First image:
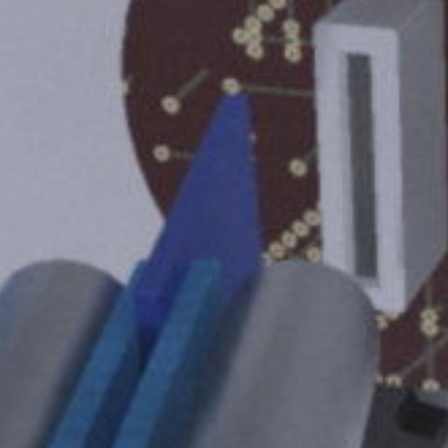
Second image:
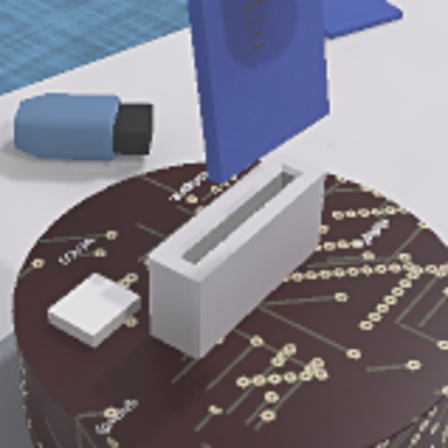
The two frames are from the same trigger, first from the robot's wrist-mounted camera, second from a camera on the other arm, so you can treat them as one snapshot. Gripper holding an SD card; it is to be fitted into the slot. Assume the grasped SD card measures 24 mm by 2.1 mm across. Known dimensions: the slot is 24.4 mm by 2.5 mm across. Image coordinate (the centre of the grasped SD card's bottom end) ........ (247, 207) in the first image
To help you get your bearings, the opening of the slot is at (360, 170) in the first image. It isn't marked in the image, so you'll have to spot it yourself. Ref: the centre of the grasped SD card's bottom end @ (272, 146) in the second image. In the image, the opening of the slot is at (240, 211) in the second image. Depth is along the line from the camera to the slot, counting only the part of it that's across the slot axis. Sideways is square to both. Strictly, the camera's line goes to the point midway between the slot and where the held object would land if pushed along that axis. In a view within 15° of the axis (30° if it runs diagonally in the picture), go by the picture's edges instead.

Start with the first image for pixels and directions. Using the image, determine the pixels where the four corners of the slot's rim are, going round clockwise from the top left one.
(343, 54), (368, 56), (375, 282), (352, 279)
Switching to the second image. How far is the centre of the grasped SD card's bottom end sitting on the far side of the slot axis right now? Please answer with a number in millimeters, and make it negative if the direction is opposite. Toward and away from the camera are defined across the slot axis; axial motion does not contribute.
-5
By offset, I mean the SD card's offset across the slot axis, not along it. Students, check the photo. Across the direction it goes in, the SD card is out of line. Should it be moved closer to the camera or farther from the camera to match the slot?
Farther
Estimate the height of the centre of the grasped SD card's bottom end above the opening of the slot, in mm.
14
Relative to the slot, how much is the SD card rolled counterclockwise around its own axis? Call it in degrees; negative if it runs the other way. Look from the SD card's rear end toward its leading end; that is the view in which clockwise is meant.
0
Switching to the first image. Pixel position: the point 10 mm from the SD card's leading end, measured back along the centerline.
(224, 267)
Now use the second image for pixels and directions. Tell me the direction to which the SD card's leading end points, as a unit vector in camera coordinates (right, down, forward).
[0.13, 0.89, 0.43]
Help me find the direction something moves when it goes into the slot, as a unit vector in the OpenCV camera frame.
[0.02, 0.79, 0.61]
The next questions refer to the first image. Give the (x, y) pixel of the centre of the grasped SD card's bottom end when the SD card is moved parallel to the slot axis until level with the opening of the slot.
(306, 148)
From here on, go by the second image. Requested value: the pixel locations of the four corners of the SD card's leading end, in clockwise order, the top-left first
(208, 181), (316, 112), (329, 114), (222, 184)
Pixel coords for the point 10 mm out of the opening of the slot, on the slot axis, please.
(242, 150)
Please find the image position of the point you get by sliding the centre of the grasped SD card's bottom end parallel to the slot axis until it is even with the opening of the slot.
(267, 233)
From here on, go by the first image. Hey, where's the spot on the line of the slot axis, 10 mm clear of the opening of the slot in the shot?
(321, 213)
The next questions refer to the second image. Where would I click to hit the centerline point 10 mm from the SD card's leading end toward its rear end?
(265, 70)
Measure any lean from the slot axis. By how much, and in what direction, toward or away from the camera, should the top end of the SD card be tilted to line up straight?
12° toward the camera
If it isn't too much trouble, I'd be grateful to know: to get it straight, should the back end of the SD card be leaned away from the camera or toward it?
Toward
